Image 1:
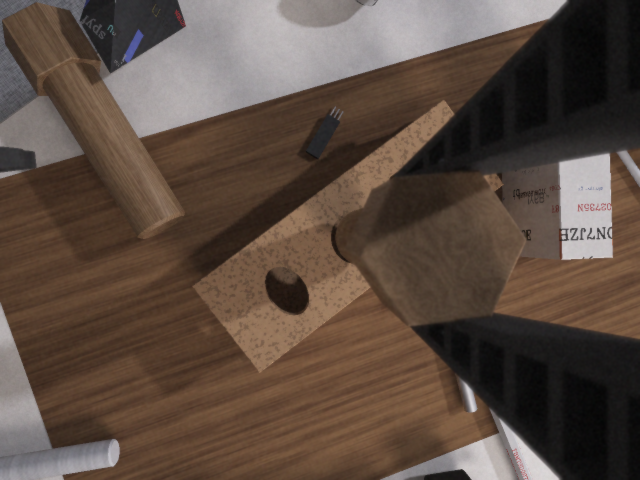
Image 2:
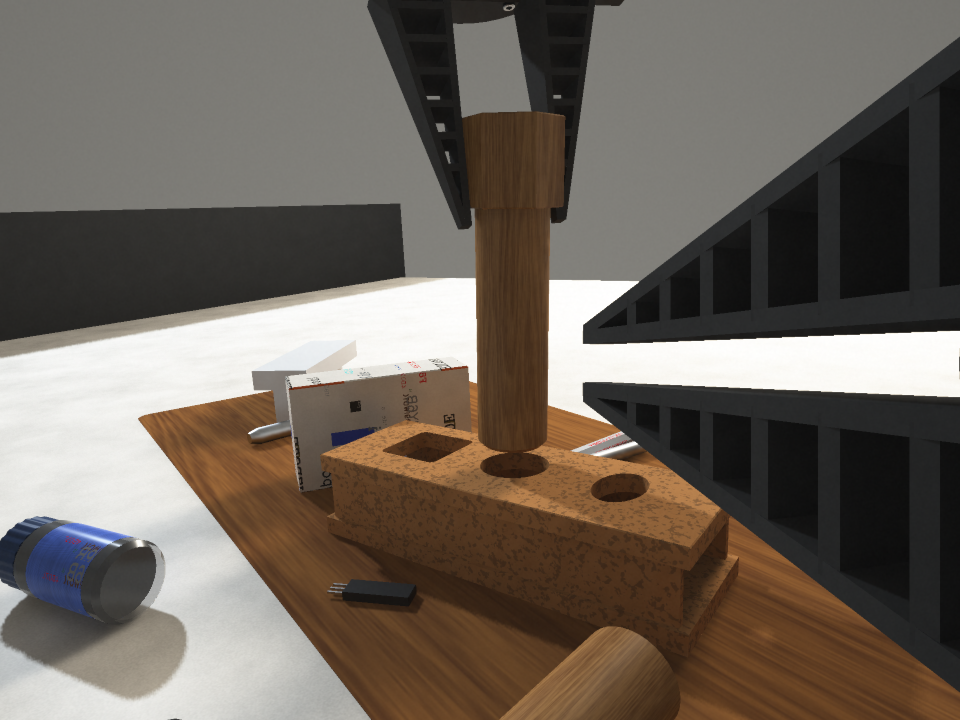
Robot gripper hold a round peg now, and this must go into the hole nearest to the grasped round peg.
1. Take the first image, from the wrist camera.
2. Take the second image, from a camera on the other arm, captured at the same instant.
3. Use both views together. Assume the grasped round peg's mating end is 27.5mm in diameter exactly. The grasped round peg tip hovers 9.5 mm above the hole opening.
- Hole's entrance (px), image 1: [357, 237]
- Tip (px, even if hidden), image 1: [363, 237]
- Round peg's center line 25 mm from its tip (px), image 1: [371, 238]
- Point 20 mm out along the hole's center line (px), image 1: [365, 237]
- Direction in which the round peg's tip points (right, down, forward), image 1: [-0.06, -0.03, 1.00]
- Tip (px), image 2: [512, 441]
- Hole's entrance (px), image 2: [514, 464]
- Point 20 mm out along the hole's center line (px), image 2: [512, 416]
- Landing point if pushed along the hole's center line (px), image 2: [513, 463]
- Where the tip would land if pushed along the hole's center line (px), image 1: [359, 237]
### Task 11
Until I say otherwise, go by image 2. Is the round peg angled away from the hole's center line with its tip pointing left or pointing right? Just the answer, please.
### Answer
Left
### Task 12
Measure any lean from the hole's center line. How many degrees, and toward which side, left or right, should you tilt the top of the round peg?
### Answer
2 degrees, left
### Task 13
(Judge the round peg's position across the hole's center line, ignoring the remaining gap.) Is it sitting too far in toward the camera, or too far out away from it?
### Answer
Too far out away from it
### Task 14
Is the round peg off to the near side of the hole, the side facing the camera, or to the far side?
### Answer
far
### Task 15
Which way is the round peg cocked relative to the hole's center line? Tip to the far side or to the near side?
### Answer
Far side
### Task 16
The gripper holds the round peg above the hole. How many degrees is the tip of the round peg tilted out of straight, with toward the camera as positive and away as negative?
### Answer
-2°
